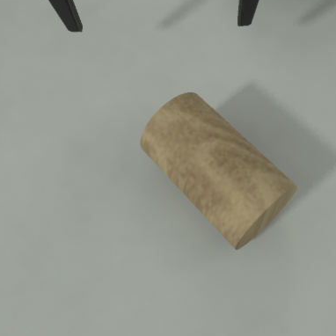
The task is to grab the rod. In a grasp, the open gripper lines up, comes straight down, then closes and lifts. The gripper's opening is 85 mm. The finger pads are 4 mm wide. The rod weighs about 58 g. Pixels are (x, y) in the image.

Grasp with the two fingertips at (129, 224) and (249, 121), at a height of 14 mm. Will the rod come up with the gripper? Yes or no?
Yes
